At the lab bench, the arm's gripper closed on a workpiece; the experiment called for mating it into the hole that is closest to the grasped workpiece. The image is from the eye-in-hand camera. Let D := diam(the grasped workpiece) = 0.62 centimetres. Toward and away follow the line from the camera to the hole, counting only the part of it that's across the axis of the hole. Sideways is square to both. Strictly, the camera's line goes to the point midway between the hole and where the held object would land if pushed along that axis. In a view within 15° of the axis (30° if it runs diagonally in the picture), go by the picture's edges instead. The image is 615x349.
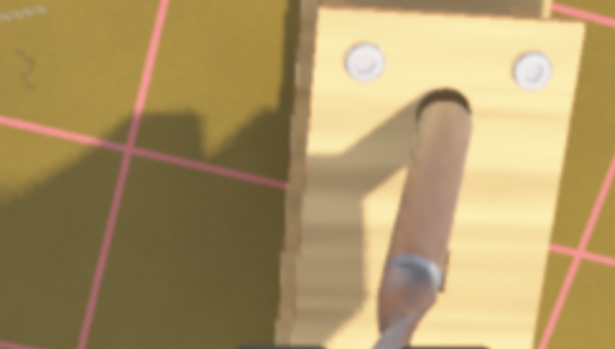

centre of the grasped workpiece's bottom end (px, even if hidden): (446, 121)
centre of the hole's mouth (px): (443, 114)
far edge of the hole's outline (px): (454, 138)
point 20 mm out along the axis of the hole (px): (475, 182)
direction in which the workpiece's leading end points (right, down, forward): [0.16, -0.72, 0.68]
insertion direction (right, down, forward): [-0.13, -0.54, 0.83]
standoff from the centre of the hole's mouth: 3.5 mm
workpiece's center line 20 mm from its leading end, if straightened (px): (479, 191)
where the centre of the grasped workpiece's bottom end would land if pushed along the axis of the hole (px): (441, 110)
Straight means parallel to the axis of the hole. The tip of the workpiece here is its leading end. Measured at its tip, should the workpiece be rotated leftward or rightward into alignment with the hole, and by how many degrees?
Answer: Leftward, 21°
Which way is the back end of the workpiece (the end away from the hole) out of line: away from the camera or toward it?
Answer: Away from the camera
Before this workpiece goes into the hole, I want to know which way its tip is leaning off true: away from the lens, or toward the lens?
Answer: Toward the lens
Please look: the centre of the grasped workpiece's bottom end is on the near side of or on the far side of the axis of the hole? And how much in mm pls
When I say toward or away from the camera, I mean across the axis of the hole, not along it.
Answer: 0.5 mm to the near side
